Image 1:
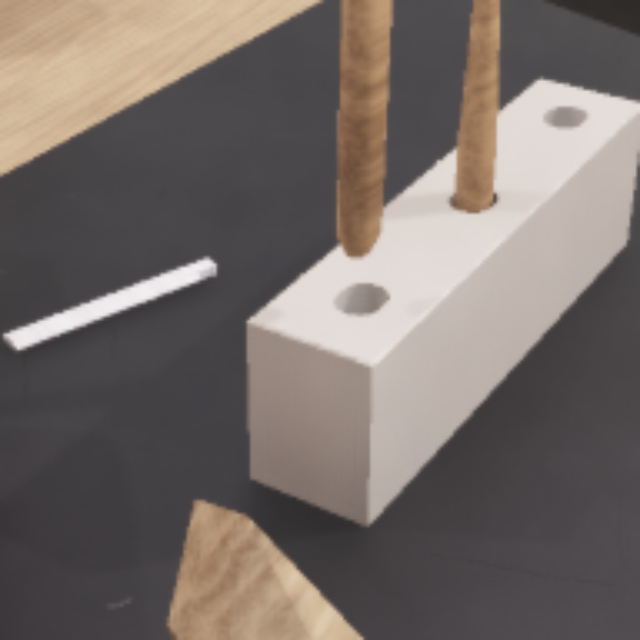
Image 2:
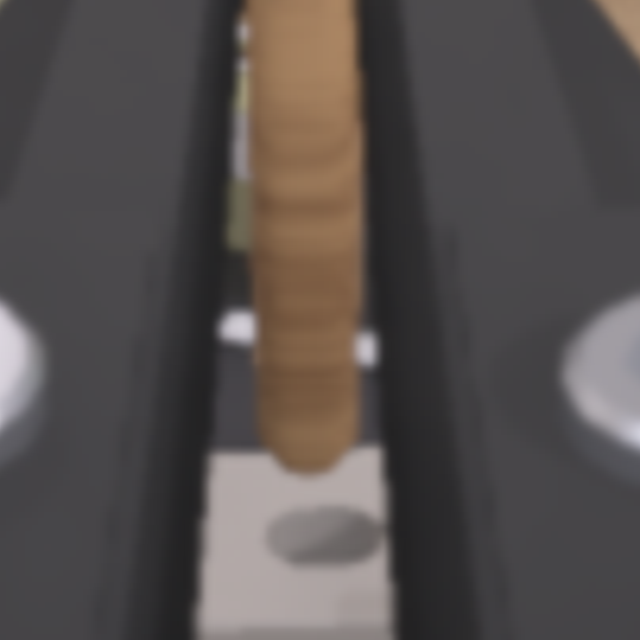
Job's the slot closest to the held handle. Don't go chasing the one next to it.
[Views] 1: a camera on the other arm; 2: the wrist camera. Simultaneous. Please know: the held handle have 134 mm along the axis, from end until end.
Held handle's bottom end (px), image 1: [358, 250]
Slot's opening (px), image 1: [361, 299]
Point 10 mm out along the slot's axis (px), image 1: [362, 252]
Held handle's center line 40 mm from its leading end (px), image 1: [365, 43]
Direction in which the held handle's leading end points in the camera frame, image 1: [0.01, 0.82, 0.58]
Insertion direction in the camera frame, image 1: [0.02, 0.83, 0.55]
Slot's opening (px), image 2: [324, 536]
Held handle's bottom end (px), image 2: [308, 461]
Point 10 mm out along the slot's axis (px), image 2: [326, 469]
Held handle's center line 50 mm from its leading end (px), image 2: [302, 19]
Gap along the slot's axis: 1.12 cm
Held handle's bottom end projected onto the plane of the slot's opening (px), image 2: [307, 537]
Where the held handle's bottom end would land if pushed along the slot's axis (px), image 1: [357, 303]
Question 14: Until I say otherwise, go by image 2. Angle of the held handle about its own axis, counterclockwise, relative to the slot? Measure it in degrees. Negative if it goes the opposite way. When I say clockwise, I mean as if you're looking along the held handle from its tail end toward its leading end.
-4
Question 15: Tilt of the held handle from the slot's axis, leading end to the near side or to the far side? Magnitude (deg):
Far side, 1°
